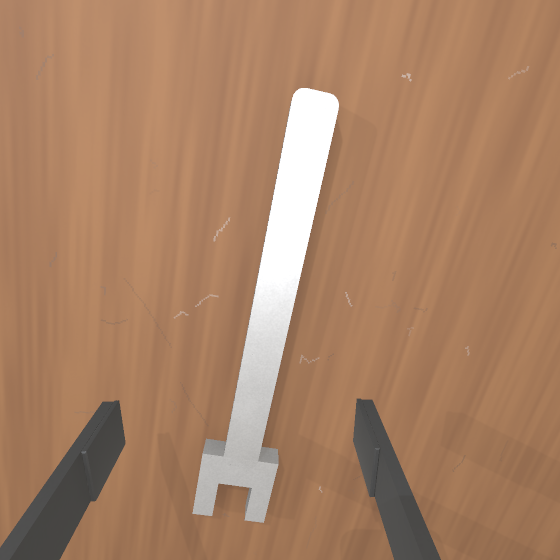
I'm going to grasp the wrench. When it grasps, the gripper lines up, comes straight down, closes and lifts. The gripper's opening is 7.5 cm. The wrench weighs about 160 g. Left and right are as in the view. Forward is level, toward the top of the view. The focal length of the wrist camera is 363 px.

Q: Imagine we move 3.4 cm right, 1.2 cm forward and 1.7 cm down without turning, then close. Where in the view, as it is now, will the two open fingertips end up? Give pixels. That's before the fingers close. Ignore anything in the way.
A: (233, 361) and (439, 359)

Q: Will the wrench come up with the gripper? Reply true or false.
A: false

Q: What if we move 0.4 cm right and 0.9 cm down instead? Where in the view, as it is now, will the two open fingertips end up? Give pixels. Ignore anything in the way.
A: (144, 403) and (359, 401)
